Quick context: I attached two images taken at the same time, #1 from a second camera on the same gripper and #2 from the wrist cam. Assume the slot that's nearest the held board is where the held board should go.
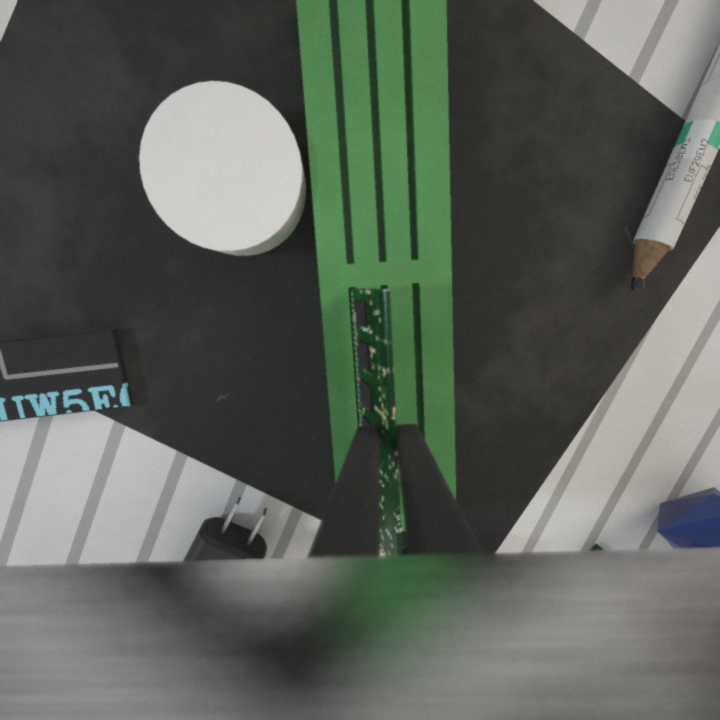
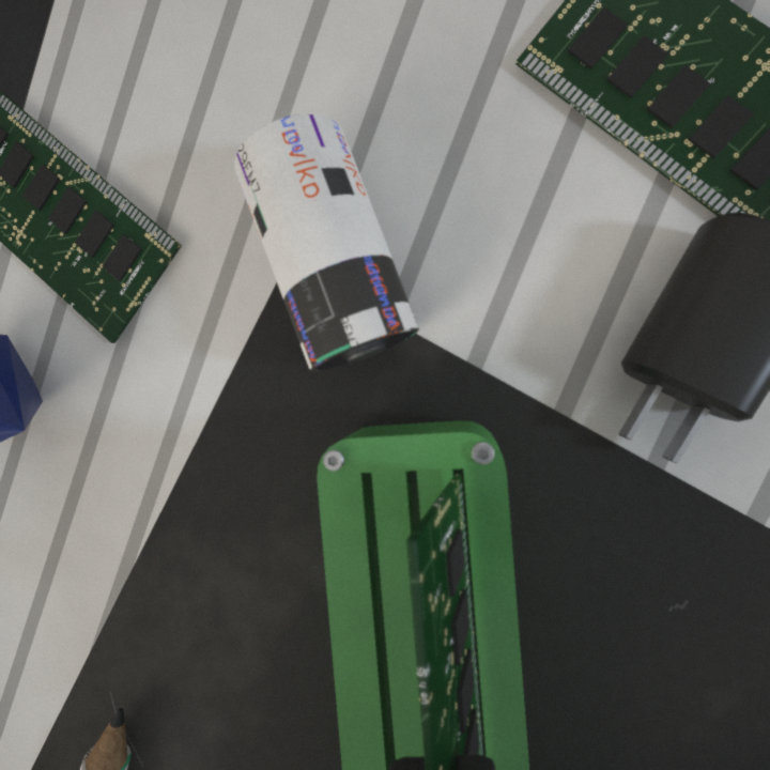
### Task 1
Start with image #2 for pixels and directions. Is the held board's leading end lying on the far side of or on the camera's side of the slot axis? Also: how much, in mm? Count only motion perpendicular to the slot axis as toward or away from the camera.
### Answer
0.2 mm to the far side
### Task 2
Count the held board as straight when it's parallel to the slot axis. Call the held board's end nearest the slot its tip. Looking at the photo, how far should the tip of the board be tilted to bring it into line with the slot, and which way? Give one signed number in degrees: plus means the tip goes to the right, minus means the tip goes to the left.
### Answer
-9°
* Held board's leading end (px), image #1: [360, 408]
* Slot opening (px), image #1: [360, 407]
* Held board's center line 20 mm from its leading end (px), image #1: [373, 425]
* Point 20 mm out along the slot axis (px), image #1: [364, 424]
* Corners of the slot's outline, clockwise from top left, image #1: [348, 290], [356, 289], [370, 511], [363, 512]
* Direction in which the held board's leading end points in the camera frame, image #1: [-0.23, -0.17, 0.96]
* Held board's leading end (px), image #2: [472, 655]
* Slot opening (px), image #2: [472, 648]
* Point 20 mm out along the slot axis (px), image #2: [473, 707]
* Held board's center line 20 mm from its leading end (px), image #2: [459, 715]
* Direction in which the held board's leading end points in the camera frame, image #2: [0.33, -0.05, 0.94]
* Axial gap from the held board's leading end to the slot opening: 2.3 mm
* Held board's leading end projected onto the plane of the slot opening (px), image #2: [472, 649]
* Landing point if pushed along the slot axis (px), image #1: [360, 406]
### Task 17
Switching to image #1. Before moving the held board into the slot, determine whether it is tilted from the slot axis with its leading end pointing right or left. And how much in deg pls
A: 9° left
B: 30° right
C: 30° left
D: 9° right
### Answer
A
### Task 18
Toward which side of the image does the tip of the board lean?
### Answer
Left
